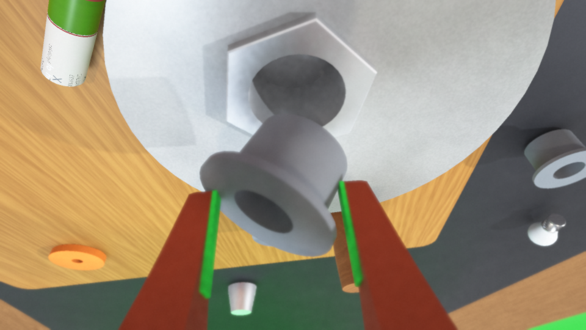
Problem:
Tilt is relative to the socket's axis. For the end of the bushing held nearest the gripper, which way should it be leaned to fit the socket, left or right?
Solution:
right
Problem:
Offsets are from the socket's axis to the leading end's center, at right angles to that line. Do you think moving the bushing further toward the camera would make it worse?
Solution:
No
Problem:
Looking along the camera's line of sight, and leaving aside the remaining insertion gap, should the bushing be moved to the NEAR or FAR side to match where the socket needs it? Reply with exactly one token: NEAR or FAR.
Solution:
NEAR
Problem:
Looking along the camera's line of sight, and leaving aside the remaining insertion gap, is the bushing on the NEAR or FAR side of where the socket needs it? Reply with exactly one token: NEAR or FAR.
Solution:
FAR
